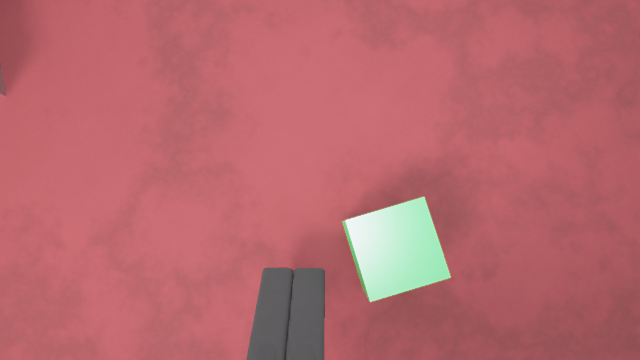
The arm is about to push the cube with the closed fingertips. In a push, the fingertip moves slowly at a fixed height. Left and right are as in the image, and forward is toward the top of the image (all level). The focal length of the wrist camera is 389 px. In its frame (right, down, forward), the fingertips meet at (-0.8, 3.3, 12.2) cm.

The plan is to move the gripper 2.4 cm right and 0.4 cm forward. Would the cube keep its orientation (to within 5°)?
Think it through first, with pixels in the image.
The push goes from (294, 286) to (370, 272).
In the image, it goes mostly right.
The center of mass is at (390, 246).
The push's line passes below the center of mass.
Pushing right, below the center of mass, turns it counterclockwise.
Answer: No

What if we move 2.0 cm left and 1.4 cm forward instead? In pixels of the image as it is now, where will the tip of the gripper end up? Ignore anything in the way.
(231, 241)

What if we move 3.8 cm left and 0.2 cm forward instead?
(174, 278)
